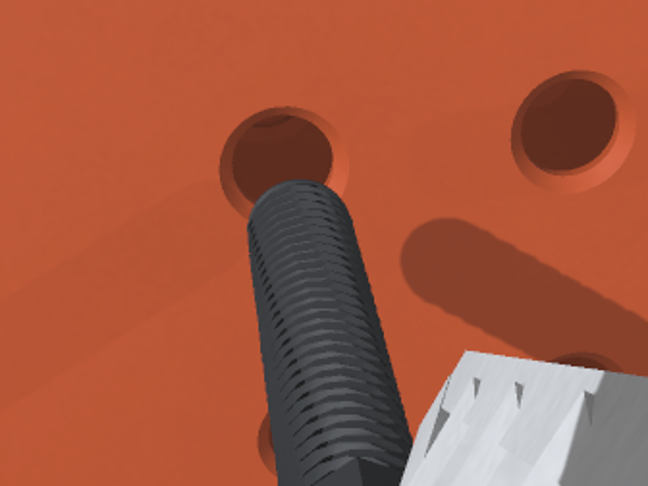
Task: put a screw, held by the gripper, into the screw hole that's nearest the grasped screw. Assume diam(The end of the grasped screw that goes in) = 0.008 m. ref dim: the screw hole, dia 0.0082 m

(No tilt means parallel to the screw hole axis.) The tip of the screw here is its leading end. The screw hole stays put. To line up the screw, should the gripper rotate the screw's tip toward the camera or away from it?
Rotate the tip 4° toward the camera.
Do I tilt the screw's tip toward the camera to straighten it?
Yes.
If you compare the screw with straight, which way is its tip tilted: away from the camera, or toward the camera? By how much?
Away from the camera, 4 degrees
